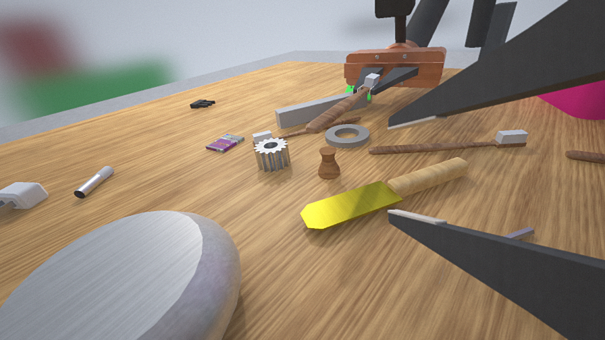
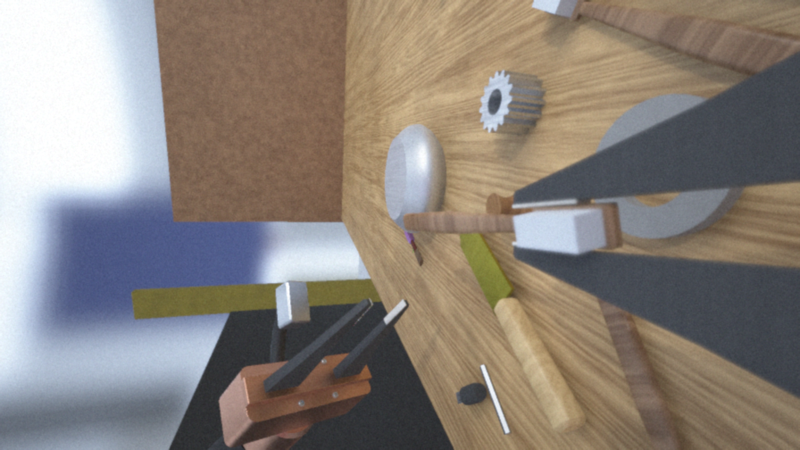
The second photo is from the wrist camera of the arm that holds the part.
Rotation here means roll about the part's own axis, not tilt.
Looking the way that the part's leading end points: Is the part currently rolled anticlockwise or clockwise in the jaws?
Anticlockwise

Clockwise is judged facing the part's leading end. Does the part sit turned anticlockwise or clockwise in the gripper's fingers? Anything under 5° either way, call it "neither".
Clockwise

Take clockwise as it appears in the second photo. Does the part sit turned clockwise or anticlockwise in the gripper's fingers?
Anticlockwise

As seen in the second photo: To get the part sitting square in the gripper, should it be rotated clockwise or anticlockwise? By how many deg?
Clockwise, 11°
